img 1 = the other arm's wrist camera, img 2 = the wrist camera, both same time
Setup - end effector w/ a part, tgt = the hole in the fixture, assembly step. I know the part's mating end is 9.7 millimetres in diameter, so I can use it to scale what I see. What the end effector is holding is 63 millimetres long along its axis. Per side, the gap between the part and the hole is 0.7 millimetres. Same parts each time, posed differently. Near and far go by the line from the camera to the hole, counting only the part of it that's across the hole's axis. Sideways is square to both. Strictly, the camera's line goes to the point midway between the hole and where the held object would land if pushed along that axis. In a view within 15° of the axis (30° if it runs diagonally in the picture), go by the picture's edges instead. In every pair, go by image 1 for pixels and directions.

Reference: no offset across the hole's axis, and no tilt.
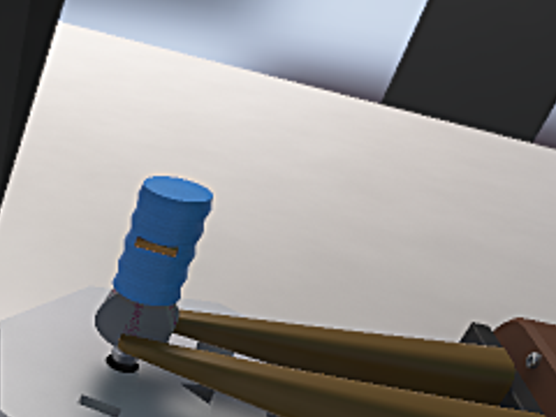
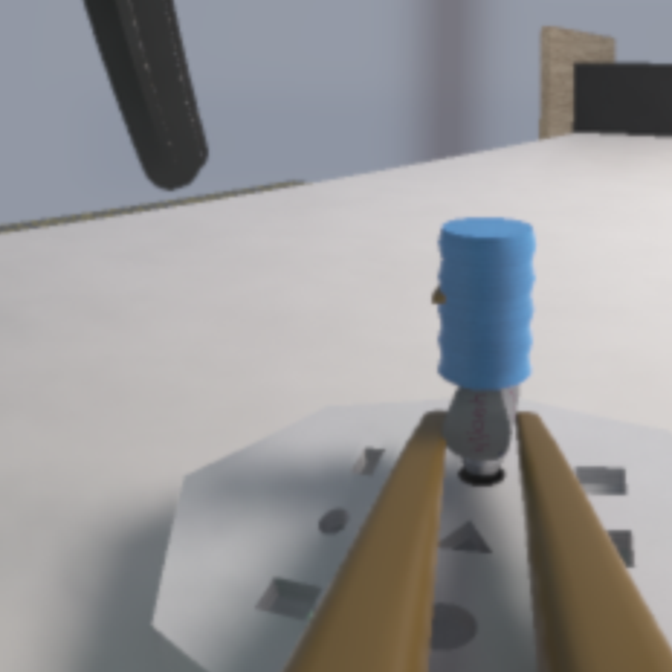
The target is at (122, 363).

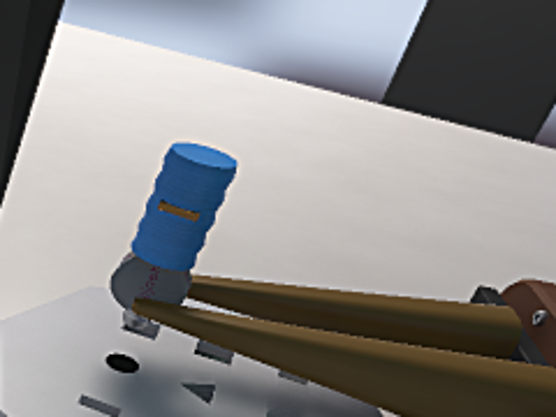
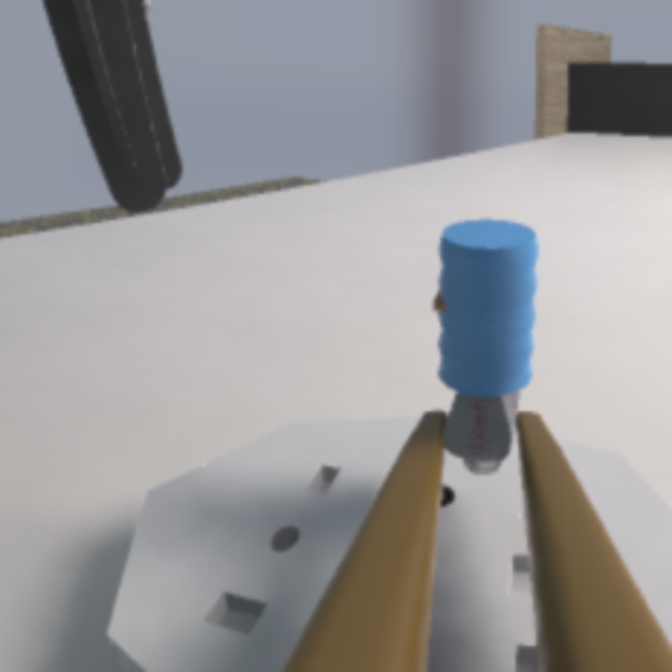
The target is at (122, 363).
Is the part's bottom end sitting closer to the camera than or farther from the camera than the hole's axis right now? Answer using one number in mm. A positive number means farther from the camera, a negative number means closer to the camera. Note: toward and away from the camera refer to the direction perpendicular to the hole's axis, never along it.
+13
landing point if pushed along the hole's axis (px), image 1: (126, 345)

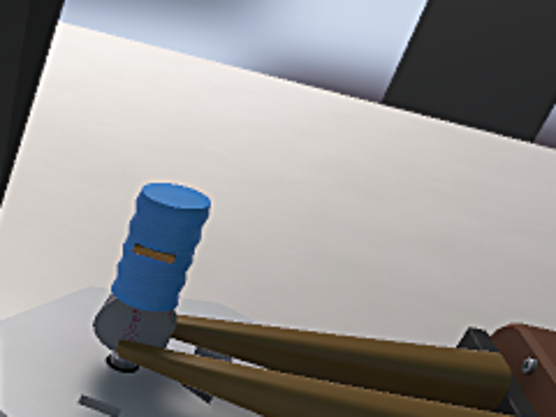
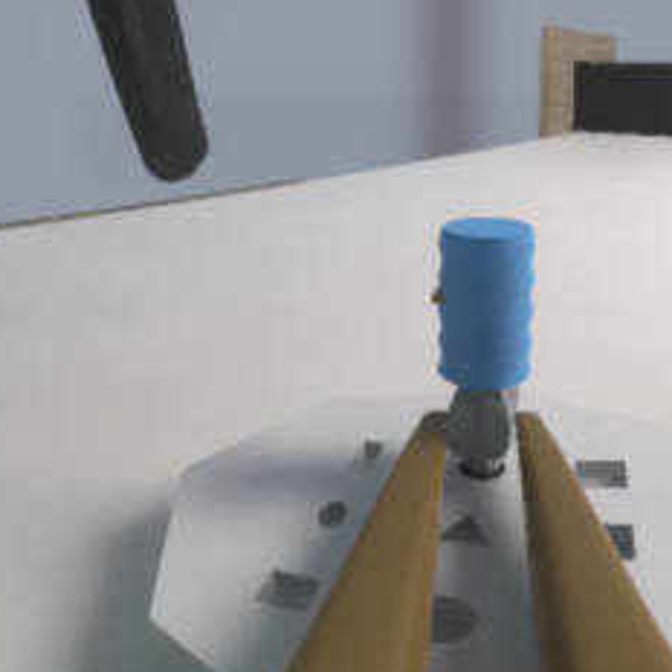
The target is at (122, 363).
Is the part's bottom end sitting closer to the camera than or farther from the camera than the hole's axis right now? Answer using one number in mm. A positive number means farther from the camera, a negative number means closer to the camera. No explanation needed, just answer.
0
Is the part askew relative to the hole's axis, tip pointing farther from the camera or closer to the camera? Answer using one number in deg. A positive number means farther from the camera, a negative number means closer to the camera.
+0.1
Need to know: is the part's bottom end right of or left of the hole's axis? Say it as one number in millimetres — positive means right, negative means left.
0
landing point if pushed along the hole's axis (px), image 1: (122, 363)
